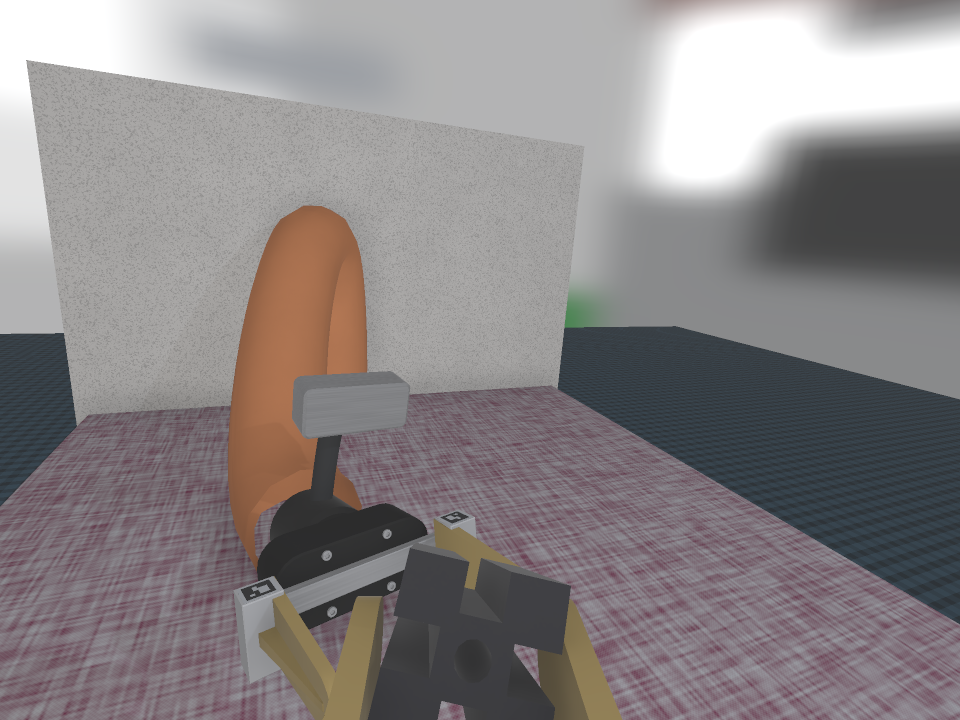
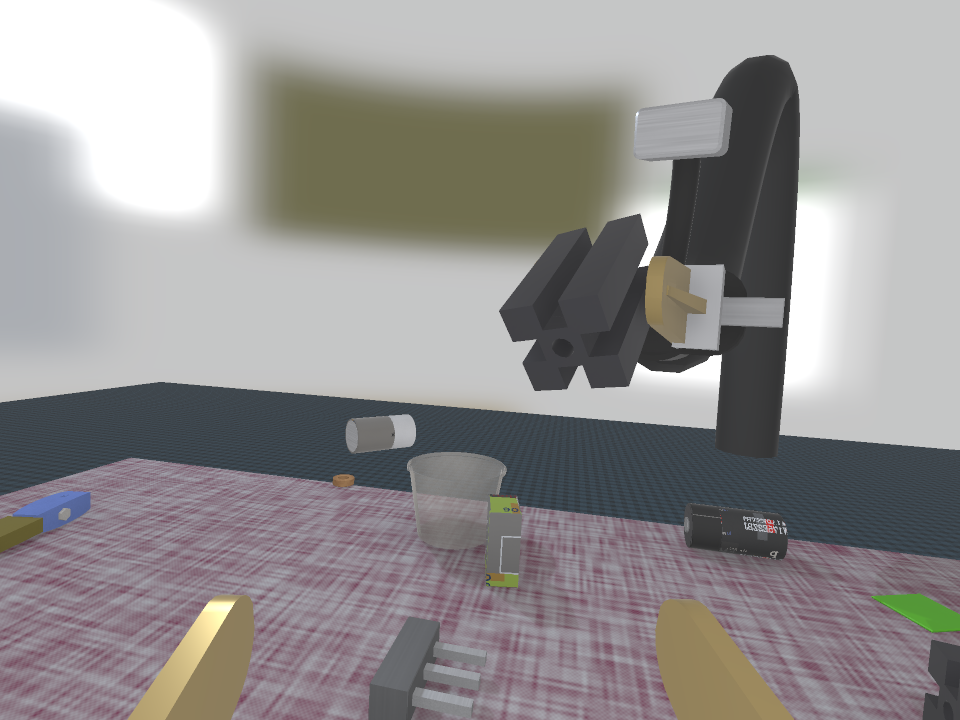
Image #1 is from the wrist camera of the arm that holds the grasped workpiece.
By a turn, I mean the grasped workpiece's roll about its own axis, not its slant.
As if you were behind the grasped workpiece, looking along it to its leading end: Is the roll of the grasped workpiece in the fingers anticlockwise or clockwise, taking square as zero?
clockwise
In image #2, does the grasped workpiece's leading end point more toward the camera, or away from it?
toward
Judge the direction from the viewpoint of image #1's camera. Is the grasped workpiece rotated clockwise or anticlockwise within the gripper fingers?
clockwise
